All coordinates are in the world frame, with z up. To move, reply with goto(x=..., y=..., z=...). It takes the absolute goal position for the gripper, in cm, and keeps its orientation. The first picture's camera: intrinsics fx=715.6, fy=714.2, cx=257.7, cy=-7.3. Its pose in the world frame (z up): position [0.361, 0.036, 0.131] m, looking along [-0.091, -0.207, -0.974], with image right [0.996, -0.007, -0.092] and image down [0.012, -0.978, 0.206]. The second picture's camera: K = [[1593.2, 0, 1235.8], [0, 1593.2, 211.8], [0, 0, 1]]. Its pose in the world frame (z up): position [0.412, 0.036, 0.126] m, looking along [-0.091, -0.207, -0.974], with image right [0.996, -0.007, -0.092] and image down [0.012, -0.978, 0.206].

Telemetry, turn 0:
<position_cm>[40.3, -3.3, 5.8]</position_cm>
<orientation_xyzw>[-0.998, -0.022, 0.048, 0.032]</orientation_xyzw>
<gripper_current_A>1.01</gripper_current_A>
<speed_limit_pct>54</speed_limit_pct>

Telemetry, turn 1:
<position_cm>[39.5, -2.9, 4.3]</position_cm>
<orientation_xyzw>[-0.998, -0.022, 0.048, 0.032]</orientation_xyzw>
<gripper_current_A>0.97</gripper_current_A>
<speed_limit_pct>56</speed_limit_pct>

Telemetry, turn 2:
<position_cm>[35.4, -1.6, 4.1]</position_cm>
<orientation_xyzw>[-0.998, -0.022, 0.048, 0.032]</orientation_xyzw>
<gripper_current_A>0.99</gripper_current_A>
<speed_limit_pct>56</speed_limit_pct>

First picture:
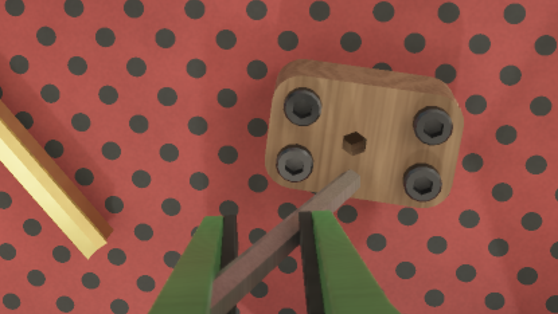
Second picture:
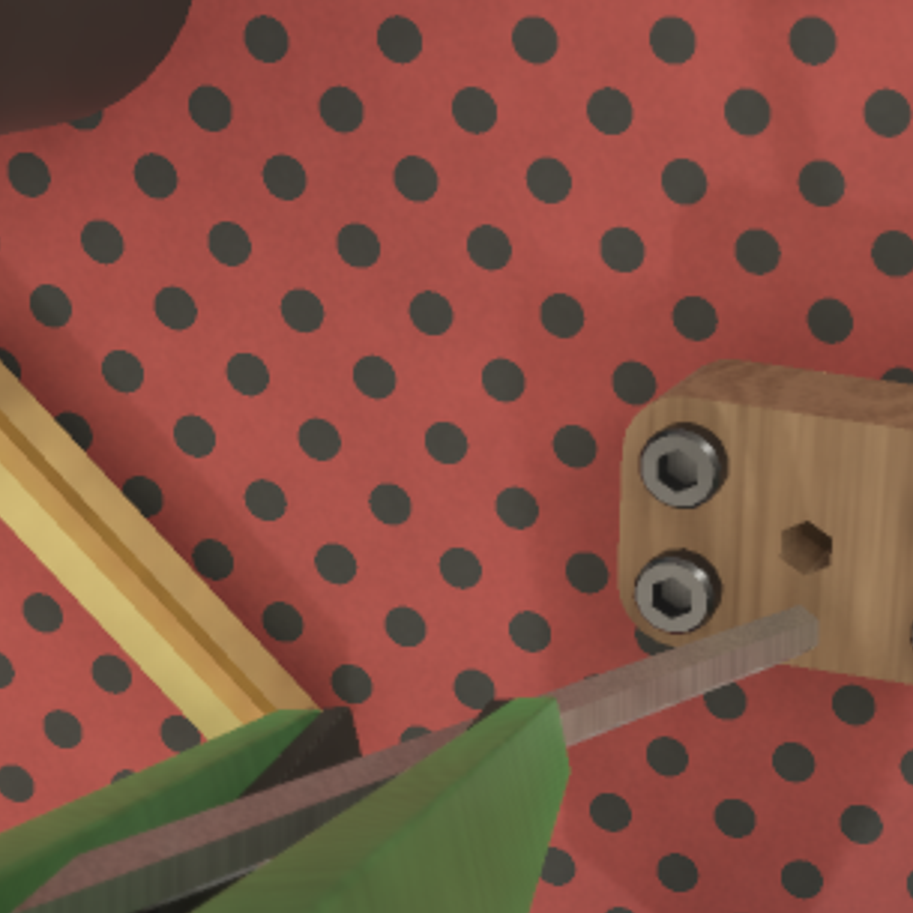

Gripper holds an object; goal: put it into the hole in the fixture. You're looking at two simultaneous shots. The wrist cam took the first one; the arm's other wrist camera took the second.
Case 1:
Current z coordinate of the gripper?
4.1 cm
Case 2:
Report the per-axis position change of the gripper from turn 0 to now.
[-4.9, 1.7, -1.7]
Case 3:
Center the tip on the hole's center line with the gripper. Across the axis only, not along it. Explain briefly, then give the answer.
Now at [35.4, -1.6, 4.1]
Move by [0.0, 0.7, 0.0]
x: 35.4 + 0.0 = 35.4
y: -1.6 + 0.7 = -0.9
z: 4.1 + 0.0 = 4.1
=> goto(x=35.4, y=-0.9, z=4.1)
